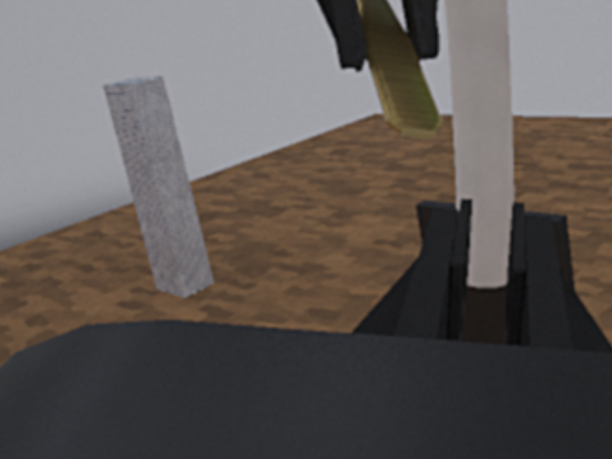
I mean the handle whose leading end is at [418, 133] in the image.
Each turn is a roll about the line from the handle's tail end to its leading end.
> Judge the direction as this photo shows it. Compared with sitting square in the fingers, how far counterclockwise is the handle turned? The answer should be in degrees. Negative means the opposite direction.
-18
